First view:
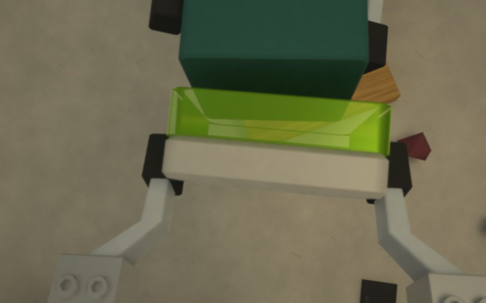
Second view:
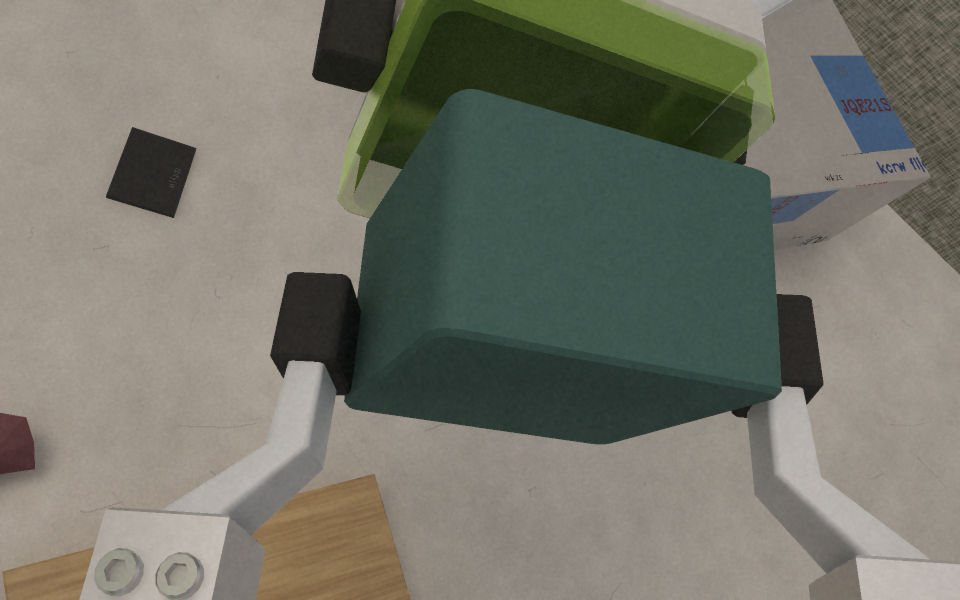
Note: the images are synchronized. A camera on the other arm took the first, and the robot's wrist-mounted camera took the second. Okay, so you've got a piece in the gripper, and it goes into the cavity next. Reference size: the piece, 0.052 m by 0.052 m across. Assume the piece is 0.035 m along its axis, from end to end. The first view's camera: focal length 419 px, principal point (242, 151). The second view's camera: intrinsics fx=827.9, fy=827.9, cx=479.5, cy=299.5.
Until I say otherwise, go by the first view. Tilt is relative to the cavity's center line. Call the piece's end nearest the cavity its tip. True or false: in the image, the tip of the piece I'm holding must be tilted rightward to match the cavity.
False
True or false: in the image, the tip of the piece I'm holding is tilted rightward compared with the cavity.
True
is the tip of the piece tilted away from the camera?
no
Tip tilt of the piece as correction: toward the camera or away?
As correction, the tip should be tilted 9° away from the camera.
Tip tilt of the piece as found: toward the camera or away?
As found, the tip is tilted 9° toward the camera.
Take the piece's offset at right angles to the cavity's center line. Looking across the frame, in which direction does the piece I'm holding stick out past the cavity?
To the left.
